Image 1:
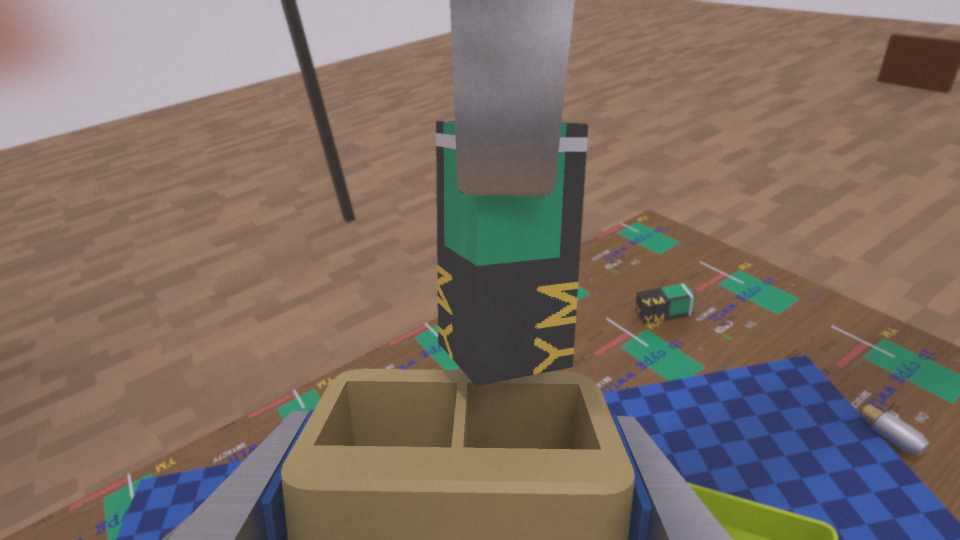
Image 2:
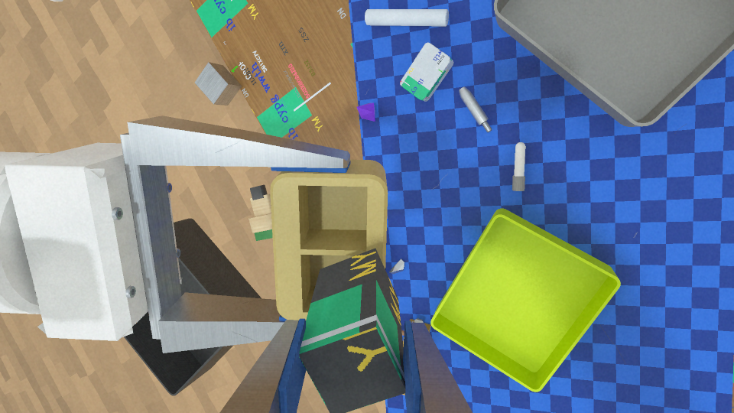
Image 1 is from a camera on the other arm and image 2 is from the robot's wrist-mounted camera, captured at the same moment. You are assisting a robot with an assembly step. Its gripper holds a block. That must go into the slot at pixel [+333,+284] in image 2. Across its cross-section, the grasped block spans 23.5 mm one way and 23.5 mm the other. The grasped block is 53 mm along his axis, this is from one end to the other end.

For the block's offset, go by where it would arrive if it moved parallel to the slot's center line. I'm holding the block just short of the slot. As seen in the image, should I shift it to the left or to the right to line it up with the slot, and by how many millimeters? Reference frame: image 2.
To the left, 10.3 mm
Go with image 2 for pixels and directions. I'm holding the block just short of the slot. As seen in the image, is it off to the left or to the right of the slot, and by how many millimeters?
To the right, 10.3 mm
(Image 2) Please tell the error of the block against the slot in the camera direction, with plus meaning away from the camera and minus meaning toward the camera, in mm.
-6.5 mm
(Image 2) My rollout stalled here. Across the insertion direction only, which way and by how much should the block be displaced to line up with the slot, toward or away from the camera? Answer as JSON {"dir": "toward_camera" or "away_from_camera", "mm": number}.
{"dir": "away_from_camera", "mm": 6.5}
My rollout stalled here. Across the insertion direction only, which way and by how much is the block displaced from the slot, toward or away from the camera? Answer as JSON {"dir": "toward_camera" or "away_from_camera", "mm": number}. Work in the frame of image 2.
{"dir": "toward_camera", "mm": 6.5}
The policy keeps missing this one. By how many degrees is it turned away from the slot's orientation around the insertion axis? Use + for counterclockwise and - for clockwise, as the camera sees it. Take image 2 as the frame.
24°
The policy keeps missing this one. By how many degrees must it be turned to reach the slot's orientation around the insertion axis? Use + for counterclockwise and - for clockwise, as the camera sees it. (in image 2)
-24°
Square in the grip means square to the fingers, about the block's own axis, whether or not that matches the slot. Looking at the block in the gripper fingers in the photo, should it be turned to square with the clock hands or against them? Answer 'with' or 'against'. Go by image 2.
with
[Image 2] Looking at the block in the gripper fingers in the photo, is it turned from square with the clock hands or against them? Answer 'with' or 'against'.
against
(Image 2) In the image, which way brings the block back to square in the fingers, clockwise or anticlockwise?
clockwise
